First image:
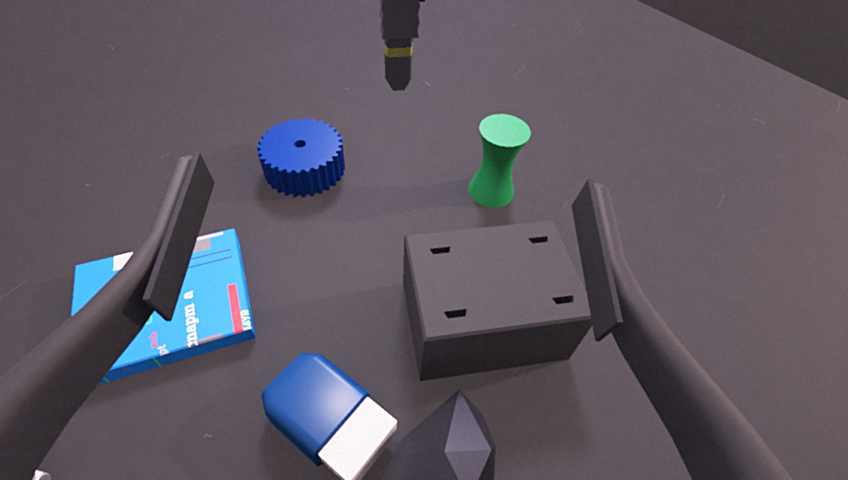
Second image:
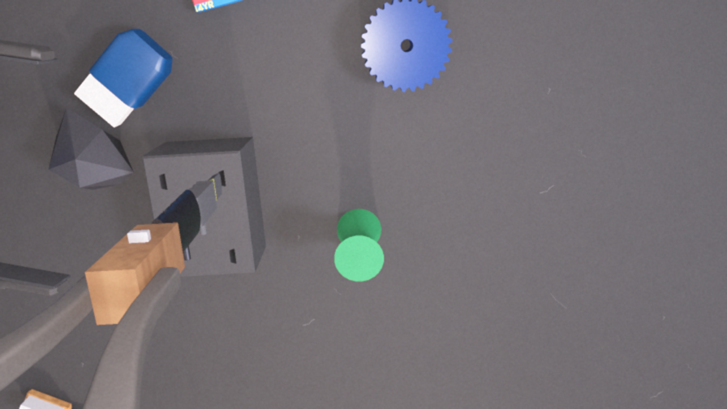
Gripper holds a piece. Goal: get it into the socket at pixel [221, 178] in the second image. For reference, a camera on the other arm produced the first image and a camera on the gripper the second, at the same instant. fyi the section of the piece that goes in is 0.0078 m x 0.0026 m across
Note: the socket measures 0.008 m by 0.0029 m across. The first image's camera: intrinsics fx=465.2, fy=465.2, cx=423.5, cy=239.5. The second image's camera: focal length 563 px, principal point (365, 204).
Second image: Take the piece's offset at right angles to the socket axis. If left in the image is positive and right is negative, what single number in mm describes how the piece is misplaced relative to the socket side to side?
-14.3 mm

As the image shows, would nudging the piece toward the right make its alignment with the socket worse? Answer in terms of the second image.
Yes

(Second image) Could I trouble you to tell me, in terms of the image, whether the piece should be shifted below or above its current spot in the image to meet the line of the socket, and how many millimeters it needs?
Below, 15.2 mm
